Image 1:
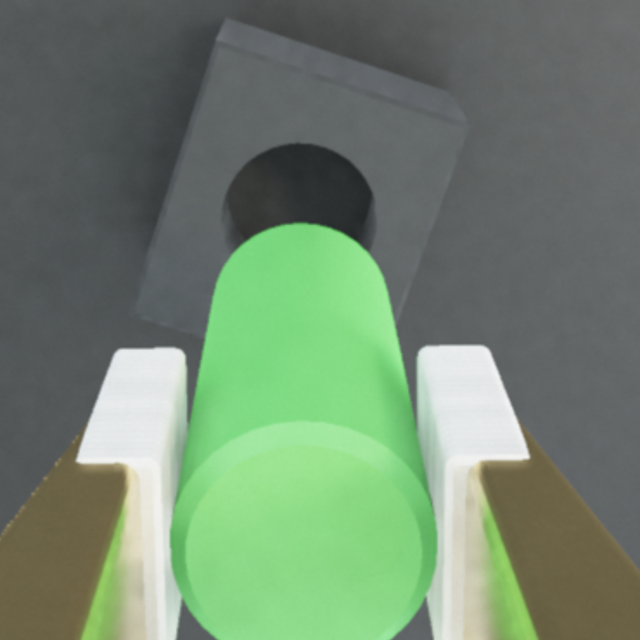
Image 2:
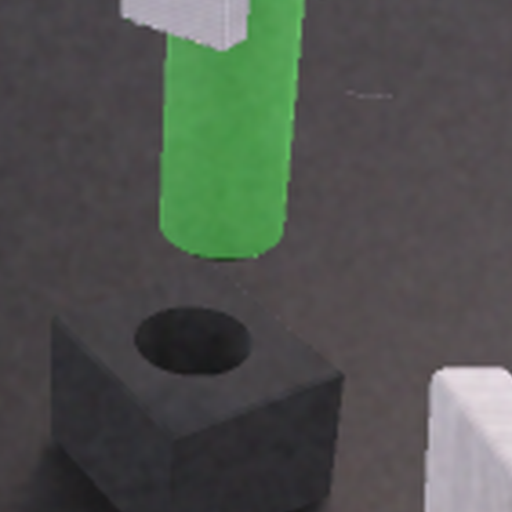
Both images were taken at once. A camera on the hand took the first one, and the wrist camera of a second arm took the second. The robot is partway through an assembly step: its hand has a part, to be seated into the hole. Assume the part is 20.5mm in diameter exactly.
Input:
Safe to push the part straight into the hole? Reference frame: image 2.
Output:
No. Shift the part 3.6 mm to the left and 2.4 mm away from the viewer. Then push it straight in.
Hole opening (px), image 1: (299, 219)
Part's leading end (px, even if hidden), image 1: (300, 305)
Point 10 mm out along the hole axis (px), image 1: (299, 238)
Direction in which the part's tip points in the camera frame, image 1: [0.01, -0.24, 0.97]
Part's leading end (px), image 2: (220, 231)
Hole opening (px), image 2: (193, 340)
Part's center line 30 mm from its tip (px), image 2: (231, 70)
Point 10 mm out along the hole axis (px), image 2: (196, 293)
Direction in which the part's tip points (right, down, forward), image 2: [0.02, 0.85, 0.52]
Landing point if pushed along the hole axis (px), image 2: (213, 349)
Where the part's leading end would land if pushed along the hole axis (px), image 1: (300, 250)
